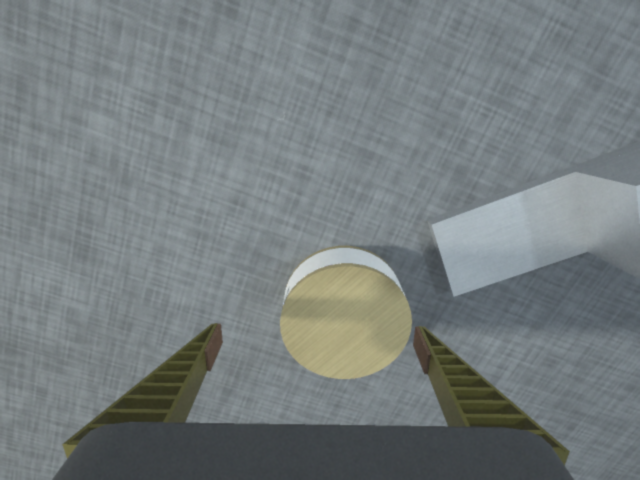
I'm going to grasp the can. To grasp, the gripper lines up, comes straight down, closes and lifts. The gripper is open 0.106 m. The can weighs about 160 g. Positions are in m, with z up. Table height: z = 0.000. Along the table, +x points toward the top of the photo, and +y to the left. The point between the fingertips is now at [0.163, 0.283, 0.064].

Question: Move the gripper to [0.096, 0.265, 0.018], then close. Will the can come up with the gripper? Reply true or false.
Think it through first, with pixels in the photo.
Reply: Open fingertips: [271, 372] and [413, 374]
Their height above the table: 0.018 m
Way in: clear.
Between the pads: nothing. They close 0.004 m to the side of it.
Answer: false

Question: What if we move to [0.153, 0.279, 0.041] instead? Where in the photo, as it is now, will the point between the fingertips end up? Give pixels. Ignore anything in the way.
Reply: [324, 326]

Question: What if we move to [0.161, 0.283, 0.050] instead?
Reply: [318, 324]

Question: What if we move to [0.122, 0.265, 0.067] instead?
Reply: [349, 397]
